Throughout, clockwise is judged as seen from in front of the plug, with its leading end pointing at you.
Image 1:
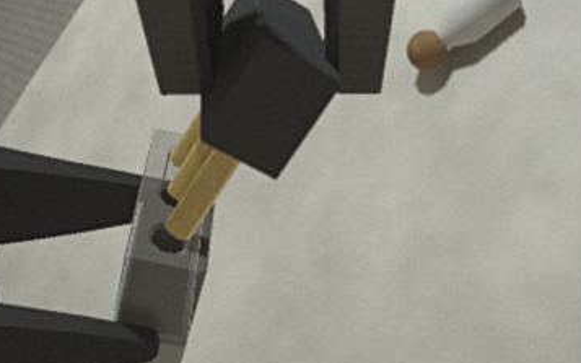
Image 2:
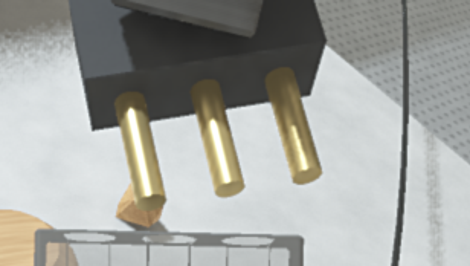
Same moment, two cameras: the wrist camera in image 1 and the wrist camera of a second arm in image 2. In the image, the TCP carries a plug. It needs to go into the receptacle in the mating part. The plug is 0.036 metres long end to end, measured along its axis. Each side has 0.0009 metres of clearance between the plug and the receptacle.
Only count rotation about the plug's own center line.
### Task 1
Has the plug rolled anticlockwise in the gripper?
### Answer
no

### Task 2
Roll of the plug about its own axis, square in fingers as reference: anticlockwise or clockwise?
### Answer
clockwise
